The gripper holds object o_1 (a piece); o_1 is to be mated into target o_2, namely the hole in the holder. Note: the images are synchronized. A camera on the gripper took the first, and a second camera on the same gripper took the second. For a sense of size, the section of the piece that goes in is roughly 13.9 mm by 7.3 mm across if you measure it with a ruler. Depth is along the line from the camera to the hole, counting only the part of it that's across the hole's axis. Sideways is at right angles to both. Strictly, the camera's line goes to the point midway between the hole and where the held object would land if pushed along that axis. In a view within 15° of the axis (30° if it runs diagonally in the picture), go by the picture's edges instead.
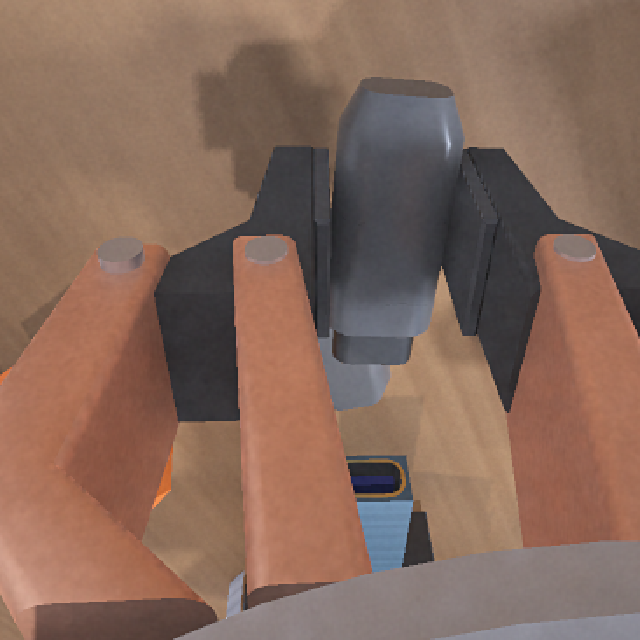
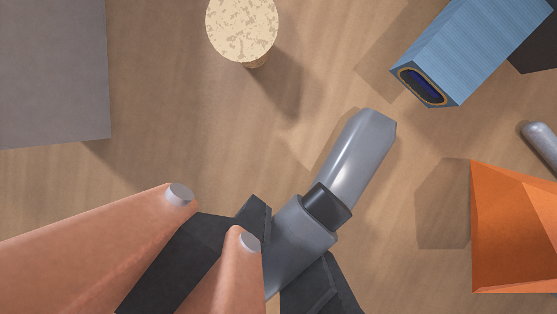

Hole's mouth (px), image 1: (369, 477)
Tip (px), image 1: (370, 351)
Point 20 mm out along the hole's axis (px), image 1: (375, 414)
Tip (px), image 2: (335, 198)
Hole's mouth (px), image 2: (421, 87)
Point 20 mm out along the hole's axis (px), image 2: (371, 140)
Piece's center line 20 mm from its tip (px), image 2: (290, 239)
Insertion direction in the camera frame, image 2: [0.64, -0.75, -0.15]
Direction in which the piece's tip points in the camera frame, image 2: [0.67, -0.71, -0.20]
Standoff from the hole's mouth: 40 mm
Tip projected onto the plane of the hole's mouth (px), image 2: (436, 91)
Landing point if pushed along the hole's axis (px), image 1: (357, 492)

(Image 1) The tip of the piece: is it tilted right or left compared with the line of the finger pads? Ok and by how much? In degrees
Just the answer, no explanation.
4° left

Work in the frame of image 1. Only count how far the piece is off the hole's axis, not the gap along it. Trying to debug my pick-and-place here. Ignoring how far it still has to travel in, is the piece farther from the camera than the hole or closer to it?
Closer

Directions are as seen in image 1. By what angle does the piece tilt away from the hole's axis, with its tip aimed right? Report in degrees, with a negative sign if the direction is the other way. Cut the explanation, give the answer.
-2

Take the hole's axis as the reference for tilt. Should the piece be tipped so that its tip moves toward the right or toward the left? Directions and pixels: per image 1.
Its tip should move toward the right.

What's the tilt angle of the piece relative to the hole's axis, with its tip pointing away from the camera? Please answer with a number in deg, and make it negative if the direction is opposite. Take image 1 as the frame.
-4

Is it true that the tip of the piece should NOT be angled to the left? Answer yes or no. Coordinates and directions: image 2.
no

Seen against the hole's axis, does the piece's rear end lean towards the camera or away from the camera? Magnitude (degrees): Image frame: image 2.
2° away

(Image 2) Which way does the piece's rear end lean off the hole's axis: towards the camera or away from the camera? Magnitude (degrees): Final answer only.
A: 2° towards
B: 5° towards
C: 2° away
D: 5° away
C
